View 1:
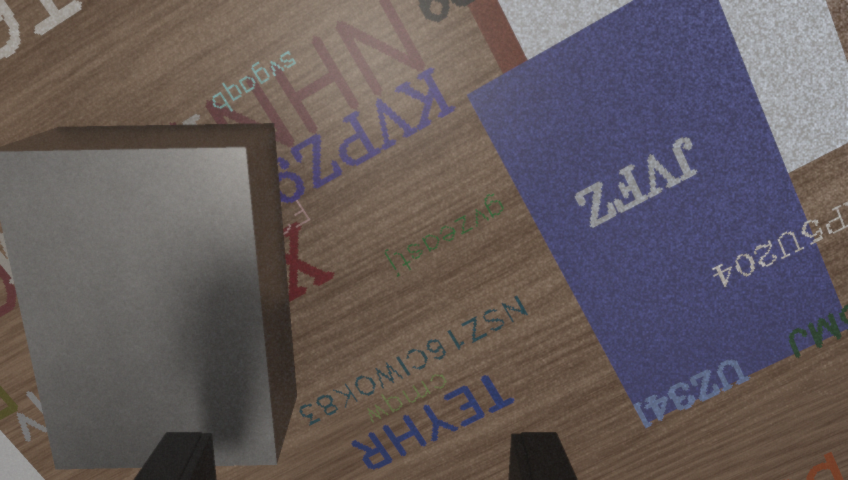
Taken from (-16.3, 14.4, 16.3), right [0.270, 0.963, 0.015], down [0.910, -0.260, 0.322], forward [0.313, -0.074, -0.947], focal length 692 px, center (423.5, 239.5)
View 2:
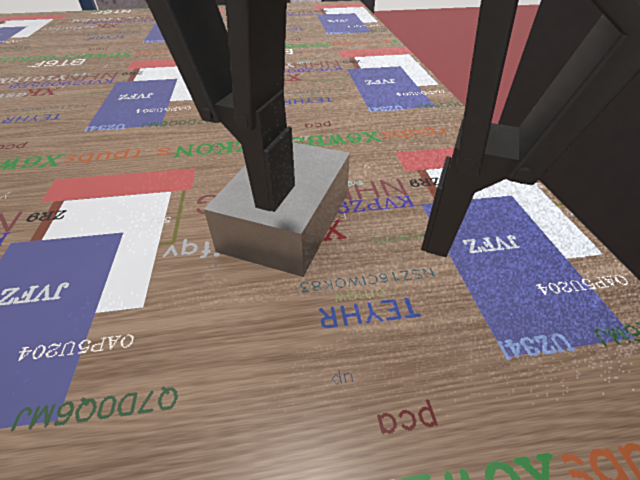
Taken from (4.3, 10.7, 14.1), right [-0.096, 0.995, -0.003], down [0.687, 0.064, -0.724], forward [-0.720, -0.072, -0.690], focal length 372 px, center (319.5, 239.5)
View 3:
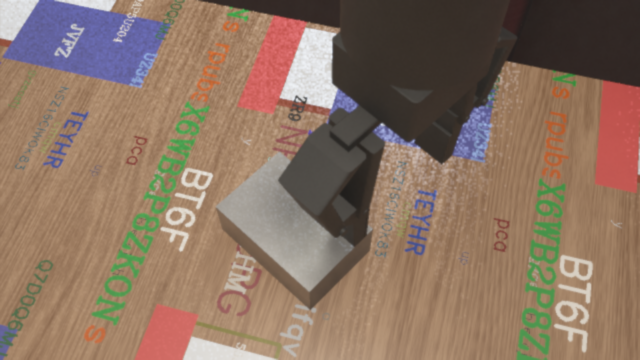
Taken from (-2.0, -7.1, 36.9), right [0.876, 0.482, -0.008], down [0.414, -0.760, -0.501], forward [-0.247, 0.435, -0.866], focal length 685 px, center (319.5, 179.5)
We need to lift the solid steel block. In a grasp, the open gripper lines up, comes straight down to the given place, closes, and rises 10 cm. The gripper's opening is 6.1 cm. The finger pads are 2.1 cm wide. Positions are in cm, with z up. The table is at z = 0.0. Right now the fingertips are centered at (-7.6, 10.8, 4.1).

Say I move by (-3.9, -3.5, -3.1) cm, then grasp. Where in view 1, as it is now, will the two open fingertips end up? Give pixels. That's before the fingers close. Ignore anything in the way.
(54, 293) and (311, 294)

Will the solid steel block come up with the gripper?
Yes
